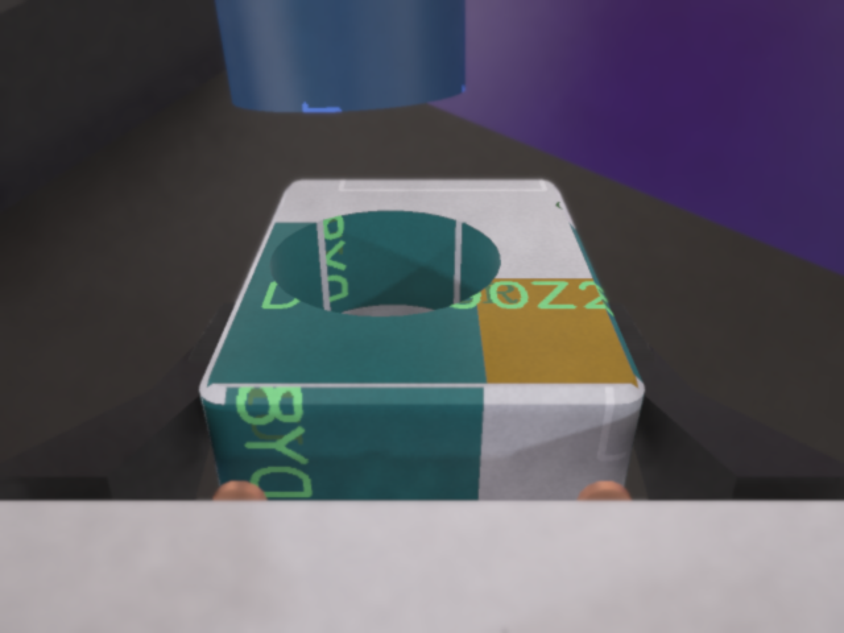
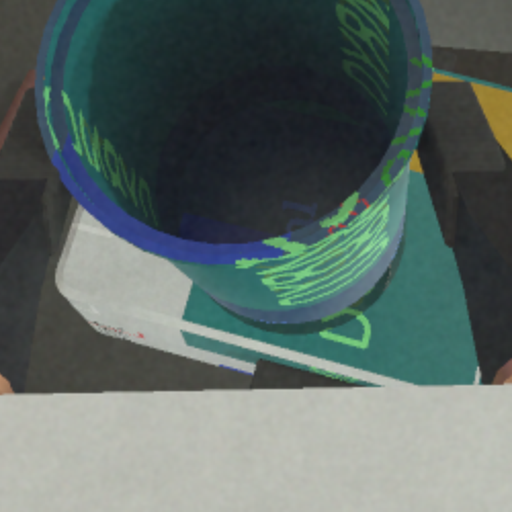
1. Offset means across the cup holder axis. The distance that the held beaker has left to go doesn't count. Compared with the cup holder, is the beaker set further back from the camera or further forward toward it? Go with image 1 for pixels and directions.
Further back
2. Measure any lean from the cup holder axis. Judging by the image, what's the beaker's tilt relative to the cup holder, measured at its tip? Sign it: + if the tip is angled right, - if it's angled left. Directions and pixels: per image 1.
2°
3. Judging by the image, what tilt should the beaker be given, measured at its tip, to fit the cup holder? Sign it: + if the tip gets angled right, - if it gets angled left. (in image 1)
-2°
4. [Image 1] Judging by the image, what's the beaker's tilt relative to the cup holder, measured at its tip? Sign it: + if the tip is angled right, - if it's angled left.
2°
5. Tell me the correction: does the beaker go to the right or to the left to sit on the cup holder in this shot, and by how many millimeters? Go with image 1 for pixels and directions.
To the right, 5.0 millimeters
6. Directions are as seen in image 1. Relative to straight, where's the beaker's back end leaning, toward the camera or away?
It's leaning away from the camera.
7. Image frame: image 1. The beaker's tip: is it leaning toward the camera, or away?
toward
